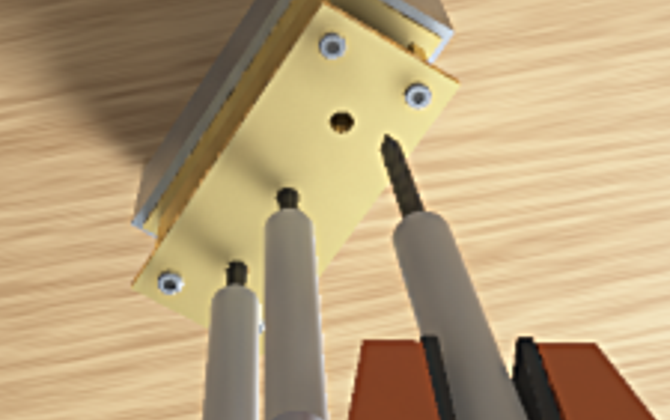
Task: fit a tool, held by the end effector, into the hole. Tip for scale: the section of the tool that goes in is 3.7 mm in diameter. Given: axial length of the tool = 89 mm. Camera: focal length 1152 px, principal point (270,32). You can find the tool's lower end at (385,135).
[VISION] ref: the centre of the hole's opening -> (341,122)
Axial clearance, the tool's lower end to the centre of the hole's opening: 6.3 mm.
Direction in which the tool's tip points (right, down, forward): [-0.06, -0.36, 0.93]
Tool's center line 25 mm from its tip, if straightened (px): (401,205)
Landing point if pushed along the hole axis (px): (382,119)
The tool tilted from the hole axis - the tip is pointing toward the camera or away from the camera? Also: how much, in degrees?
1° toward
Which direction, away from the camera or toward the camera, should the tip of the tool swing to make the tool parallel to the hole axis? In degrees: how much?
1° away
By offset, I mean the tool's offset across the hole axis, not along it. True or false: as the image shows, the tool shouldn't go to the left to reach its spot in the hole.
False
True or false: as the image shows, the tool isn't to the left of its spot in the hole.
True
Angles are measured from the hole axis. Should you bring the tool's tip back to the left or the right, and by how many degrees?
The right, 3°
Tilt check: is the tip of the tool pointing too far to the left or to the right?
left
